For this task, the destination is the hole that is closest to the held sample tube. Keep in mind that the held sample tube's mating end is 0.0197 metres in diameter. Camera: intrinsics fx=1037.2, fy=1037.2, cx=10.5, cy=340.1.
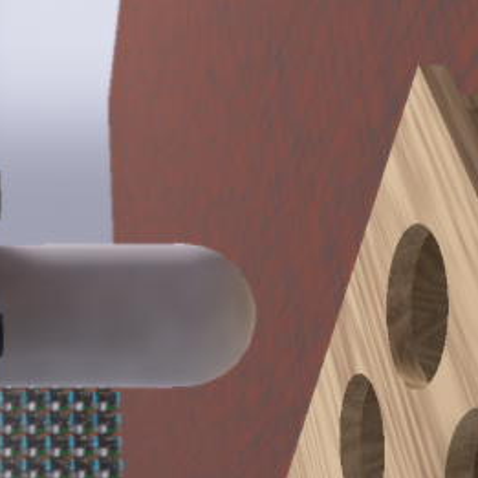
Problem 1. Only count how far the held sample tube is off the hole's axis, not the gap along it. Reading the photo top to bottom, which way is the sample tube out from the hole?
Toward the bottom
